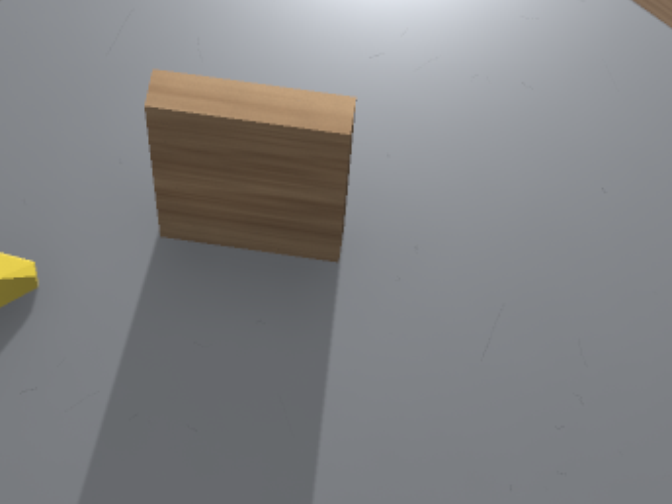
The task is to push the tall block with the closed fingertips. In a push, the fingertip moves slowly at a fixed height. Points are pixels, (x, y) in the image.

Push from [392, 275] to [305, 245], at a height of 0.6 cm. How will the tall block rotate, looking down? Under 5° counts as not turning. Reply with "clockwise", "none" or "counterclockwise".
none
